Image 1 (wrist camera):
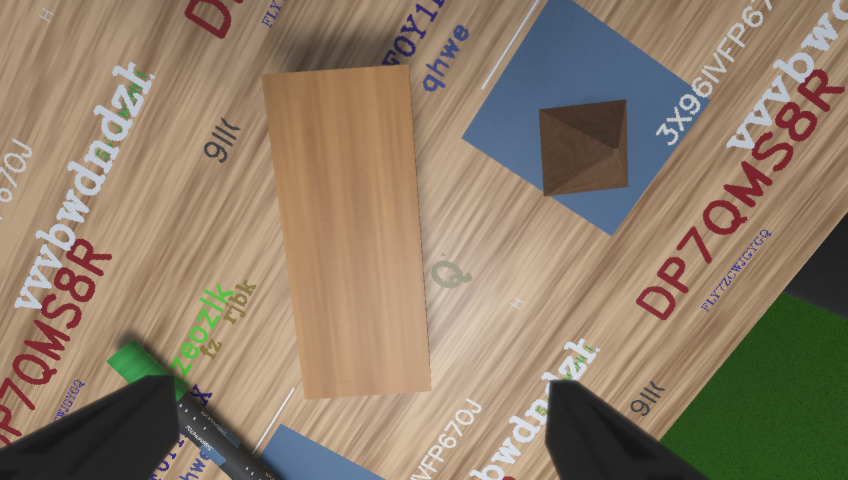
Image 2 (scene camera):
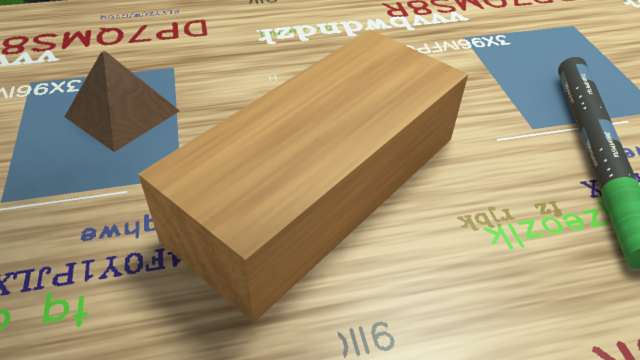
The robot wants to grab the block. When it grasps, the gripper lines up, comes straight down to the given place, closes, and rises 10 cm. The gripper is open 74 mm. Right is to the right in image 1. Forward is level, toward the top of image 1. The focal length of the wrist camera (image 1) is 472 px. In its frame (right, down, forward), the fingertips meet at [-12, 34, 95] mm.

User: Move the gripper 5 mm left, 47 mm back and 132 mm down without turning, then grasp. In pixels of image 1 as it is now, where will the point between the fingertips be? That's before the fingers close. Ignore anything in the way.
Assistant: [385, 344]

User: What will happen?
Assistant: A finger hits the block on the way in.

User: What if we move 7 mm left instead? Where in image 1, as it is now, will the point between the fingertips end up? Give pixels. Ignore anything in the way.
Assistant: [326, 409]

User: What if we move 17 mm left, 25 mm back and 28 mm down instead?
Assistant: [316, 434]
